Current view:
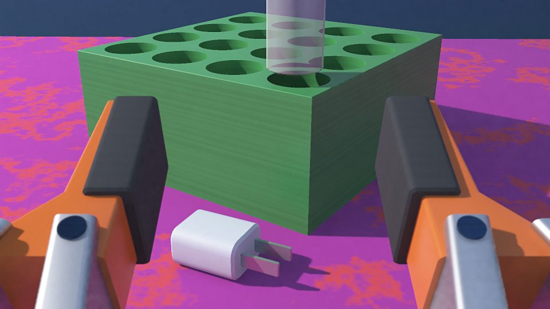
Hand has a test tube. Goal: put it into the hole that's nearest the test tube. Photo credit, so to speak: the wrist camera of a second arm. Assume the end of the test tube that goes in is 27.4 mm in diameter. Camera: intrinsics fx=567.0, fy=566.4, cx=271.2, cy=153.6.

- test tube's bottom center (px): (294, 68)
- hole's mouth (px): (298, 78)
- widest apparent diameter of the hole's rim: 63 px
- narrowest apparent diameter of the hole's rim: 17 px
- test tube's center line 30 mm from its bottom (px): (295, 5)
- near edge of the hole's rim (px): (298, 87)
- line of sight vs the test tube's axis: 75°
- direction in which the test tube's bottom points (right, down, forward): [0.00, 0.92, 0.39]
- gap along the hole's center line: 5 mm
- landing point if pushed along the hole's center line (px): (294, 79)
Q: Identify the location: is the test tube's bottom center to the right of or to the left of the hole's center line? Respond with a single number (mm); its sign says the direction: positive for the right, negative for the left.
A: -2
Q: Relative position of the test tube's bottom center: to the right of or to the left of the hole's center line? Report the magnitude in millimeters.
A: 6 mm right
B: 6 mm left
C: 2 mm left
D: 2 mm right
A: C
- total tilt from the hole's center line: 0°
